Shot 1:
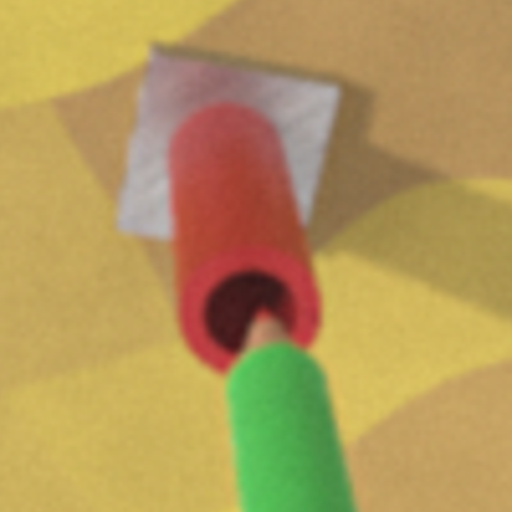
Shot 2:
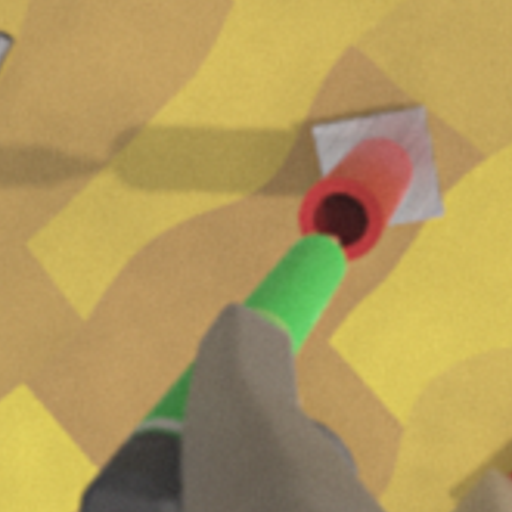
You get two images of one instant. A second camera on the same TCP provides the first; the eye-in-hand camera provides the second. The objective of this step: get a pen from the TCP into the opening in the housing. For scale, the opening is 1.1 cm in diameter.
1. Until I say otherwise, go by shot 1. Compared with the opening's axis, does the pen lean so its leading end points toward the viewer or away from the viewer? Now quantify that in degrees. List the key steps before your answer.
Leading end at (263, 314)
30 mm back along its center line: (286, 441)
If it were straight, that would be at (286, 441)
The difference has a component of 0.0 px away from the viewer
At about 9.11 px/mm, that's 0.0 / 9.11 = 0.0 mm
Its back end leans asin(0.0 / 30) = 0° that way
=> 0 degrees
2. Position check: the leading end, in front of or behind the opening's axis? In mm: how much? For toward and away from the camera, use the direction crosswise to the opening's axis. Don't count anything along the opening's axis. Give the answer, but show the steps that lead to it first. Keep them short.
Shot 1: leading end at (263, 314), opening at (250, 313)
Shot 2: leading end at (335, 238), opening at (340, 220)
Let g be the gap along the axis, d the offset away from shot 1's camera, and s the offset to the right in shot 1
s ≈ 1.5 mm
In shot 1 it looks 0.3 mm out along the axis: 0.41 g + 0.91 d - 0.01 s = 0.3
In shot 2 it looks 3.4 mm out along the axis: 0.28 g - 0.35 d + 0.9 s = 3.4
Solving: g = 5.0 mm, d = -1.9 mm
=> 1.9 mm in front
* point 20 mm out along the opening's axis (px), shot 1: (262, 392)
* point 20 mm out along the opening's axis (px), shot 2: (321, 244)
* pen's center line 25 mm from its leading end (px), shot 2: (309, 273)
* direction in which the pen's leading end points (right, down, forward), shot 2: [0.19, -0.35, 0.92]
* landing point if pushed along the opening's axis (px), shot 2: (339, 232)
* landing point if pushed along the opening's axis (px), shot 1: (260, 296)
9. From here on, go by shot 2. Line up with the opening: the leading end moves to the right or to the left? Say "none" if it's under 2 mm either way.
none
